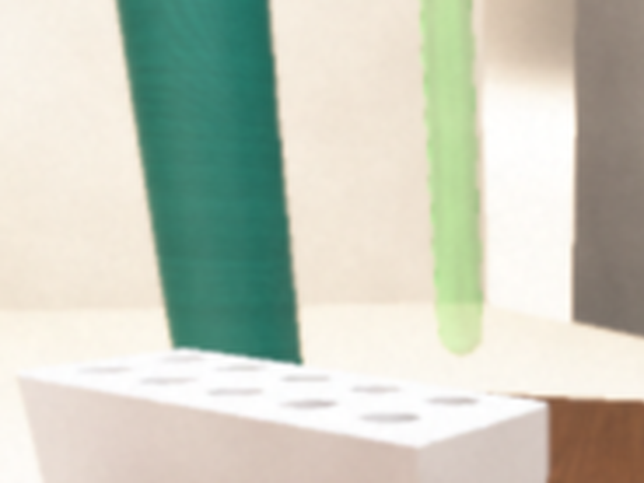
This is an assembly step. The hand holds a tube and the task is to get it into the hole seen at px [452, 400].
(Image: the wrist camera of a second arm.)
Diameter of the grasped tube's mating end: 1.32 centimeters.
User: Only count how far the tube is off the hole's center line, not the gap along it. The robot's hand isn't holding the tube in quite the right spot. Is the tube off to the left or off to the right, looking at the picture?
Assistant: It's off to the right.

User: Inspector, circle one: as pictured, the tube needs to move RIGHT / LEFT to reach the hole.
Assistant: Left

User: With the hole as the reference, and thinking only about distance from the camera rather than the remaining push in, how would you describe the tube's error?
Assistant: Further from the camera than the target

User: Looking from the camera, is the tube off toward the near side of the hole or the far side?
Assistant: Far side
